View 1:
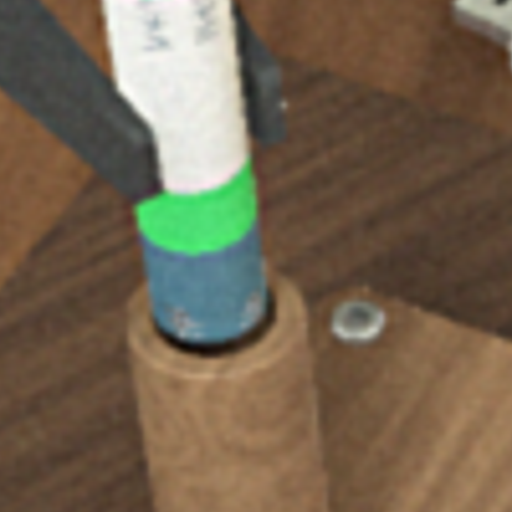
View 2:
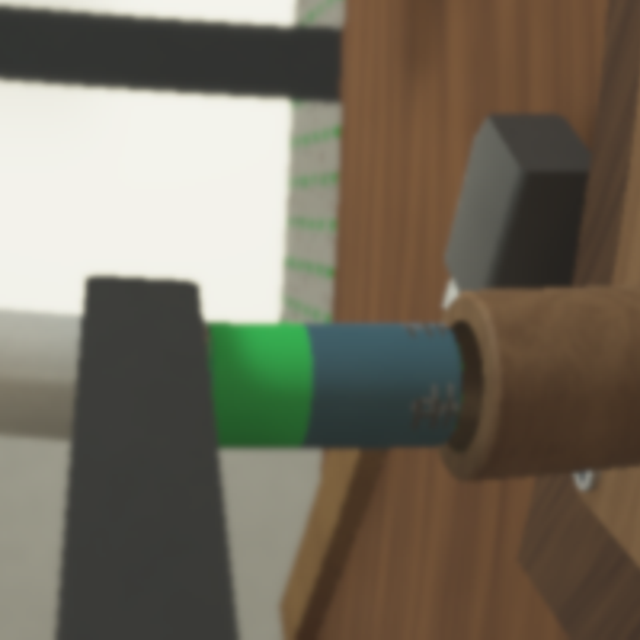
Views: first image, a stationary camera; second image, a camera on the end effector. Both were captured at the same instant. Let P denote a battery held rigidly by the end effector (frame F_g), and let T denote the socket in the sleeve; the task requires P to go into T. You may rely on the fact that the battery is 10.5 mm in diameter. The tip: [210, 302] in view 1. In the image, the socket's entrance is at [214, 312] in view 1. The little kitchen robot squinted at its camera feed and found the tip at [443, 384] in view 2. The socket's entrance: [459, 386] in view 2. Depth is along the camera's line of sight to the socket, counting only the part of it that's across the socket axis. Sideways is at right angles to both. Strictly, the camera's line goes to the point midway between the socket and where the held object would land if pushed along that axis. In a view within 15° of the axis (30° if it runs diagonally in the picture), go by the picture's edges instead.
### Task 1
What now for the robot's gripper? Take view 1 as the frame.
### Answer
It's lined up and straight, so guide it straight in.
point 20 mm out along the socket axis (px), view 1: [193, 160]
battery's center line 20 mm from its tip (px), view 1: [188, 150]
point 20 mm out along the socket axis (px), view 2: [219, 387]
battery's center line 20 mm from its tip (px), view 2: [201, 384]
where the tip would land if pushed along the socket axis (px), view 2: [460, 384]
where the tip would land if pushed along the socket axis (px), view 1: [211, 314]
